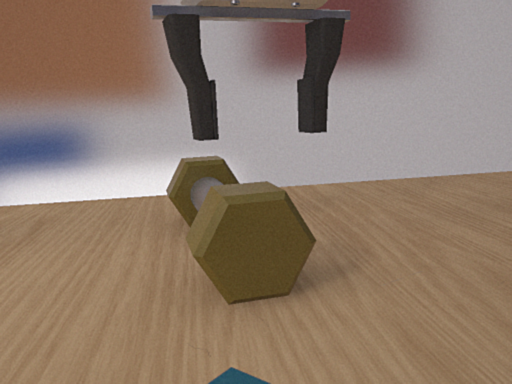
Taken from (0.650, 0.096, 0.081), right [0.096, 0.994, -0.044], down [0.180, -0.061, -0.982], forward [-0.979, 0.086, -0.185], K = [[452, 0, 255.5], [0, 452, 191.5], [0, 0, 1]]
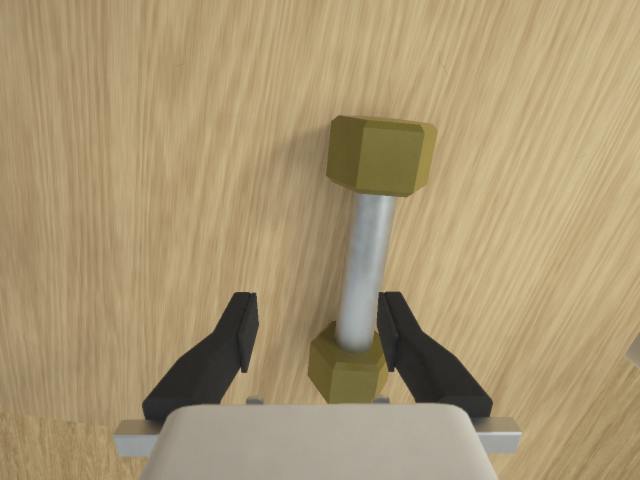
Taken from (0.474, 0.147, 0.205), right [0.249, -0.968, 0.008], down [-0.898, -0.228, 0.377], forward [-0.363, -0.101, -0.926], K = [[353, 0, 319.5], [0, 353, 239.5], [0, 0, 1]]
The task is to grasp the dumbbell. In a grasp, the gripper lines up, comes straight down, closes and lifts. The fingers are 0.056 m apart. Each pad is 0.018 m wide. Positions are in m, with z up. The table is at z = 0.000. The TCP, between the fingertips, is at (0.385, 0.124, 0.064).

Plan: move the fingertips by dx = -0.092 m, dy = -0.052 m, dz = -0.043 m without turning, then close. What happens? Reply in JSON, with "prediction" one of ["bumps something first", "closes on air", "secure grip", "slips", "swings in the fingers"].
{"prediction": "closes on air"}

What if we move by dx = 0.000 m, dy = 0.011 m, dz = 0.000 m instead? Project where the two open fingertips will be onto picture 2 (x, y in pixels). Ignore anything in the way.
(234, 304) and (354, 303)

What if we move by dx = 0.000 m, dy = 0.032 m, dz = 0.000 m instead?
(188, 294) and (310, 293)

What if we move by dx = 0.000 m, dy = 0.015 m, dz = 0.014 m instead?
(218, 320) and (349, 319)

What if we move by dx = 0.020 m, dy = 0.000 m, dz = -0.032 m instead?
(274, 244) and (379, 244)

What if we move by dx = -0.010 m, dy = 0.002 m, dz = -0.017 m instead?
(255, 306) and (362, 305)

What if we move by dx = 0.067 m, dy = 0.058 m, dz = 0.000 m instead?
(141, 132) and (287, 132)

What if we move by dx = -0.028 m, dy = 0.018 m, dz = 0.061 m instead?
(159, 471) and (328, 469)
